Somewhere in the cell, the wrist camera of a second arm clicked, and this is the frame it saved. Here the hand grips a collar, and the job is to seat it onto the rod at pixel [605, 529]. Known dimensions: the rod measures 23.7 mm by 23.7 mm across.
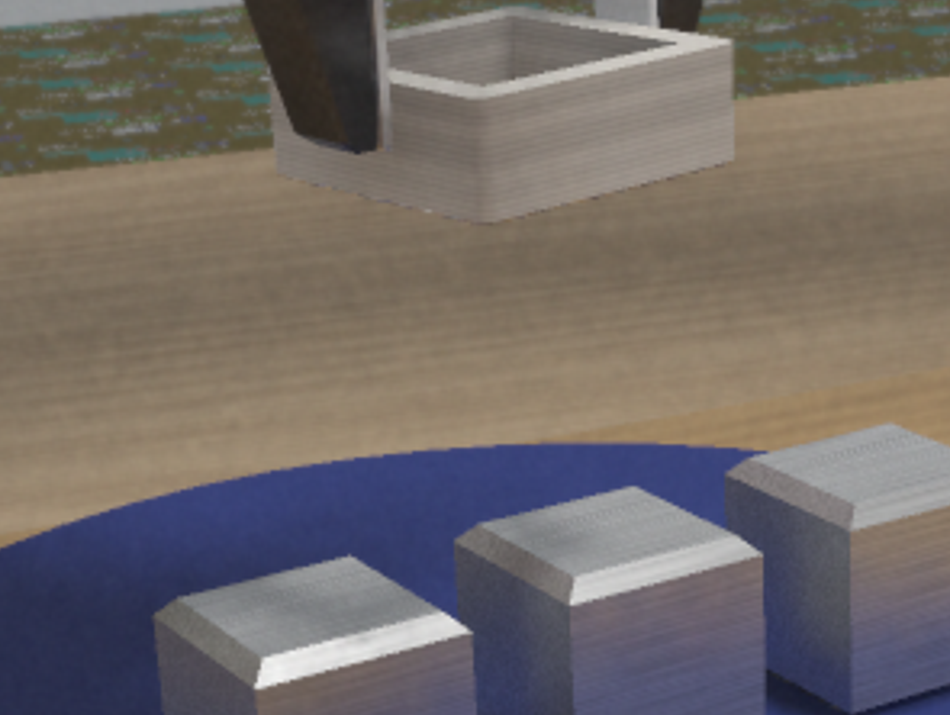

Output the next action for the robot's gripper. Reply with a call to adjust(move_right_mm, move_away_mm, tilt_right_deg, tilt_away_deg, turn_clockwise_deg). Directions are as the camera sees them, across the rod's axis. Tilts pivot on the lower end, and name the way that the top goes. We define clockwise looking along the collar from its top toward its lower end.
adjust(8.5, 10.9, 0, 0, 10)
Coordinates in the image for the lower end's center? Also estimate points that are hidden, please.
(504, 168)
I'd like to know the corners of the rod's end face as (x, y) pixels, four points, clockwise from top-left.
(478, 524), (633, 485), (736, 535), (575, 577)
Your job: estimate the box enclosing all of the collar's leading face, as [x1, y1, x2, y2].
[270, 117, 741, 228]
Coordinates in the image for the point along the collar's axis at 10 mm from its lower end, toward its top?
(499, 63)
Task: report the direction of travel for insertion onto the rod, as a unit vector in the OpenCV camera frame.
[0.04, 0.91, 0.42]
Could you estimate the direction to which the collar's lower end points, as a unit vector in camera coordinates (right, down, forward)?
[0.04, 0.91, 0.42]
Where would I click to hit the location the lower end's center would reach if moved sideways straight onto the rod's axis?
(590, 139)
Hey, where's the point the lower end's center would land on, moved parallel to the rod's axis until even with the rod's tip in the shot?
(524, 570)
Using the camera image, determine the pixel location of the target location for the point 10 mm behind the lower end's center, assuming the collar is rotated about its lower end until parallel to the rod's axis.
(499, 63)
